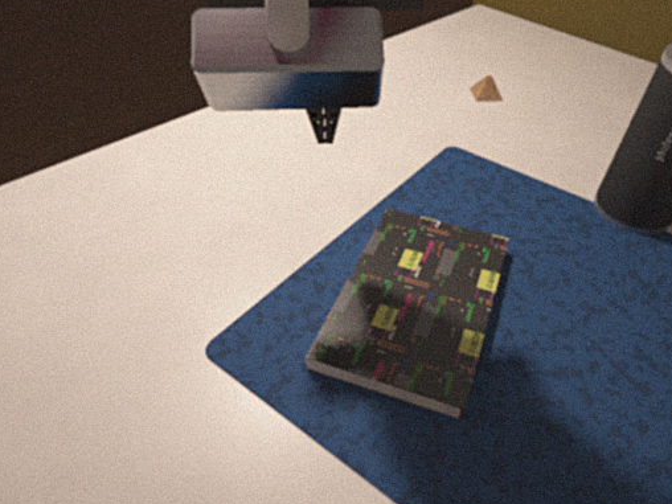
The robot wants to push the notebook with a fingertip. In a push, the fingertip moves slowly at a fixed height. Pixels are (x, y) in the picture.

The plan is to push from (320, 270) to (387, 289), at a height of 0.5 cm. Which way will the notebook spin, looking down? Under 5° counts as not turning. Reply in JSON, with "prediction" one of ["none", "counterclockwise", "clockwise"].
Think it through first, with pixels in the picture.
In the picture, it goes mostly right.
The center of mass is at (418, 297).
The push's line passes through the center of mass.
Pushing right, through the center of mass, slides it with almost no turn.
Answer: {"prediction": "none"}
